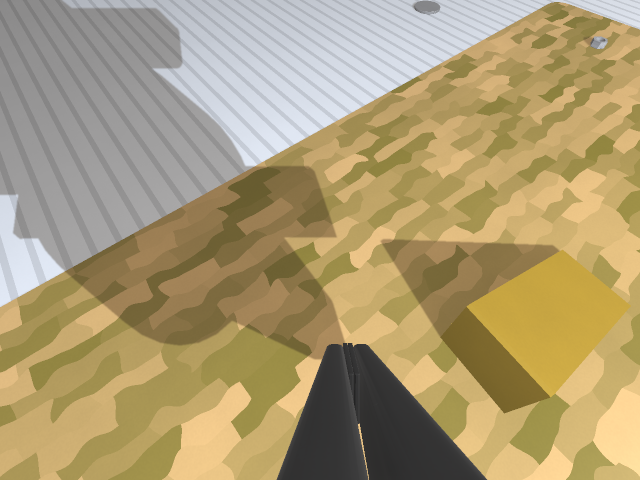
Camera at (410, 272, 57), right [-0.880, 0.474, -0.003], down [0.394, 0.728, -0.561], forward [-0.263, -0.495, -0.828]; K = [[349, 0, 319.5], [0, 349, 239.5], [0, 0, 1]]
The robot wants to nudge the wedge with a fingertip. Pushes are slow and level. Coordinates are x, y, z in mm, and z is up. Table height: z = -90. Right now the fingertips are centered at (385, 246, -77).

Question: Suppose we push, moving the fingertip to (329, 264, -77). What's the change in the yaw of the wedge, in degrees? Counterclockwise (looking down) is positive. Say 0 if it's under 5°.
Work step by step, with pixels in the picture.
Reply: The push goes from (347, 363) to (494, 334).
In the picture, it goes mostly right.
The center of mass is at (531, 326).
The push's line passes through the center of mass.
Pushing right, through the center of mass, slides it with almost no turn.
Answer: 0

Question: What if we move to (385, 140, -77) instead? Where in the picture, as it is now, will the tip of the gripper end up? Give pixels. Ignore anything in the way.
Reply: (243, 180)

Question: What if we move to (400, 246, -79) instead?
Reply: (311, 384)

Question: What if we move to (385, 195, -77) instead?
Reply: (288, 259)

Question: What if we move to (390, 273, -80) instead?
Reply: (375, 444)
